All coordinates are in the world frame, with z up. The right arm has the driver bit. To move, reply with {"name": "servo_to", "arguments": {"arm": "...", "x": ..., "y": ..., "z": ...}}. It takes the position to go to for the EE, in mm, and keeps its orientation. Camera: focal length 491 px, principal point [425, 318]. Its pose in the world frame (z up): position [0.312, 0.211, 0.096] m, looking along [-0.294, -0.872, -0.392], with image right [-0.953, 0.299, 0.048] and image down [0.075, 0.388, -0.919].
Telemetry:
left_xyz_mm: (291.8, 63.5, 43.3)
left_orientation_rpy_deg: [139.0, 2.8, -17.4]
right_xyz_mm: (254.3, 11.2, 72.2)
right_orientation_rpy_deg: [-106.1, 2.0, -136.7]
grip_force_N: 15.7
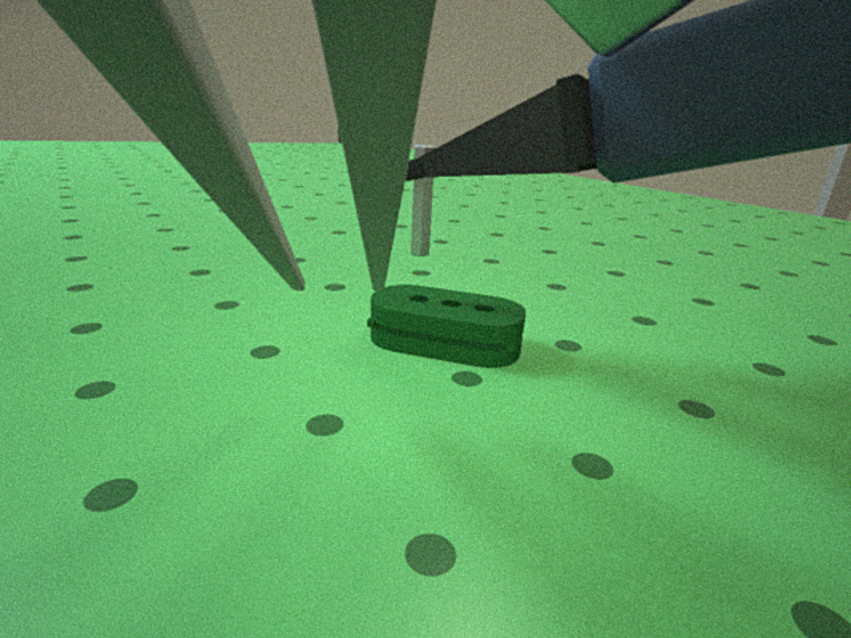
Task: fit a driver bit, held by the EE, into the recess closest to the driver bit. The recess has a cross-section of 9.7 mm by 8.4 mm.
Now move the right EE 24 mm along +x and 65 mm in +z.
{"name": "servo_to", "arguments": {"arm": "right", "x": 278.3, "y": 11.2, "z": 137.2}}
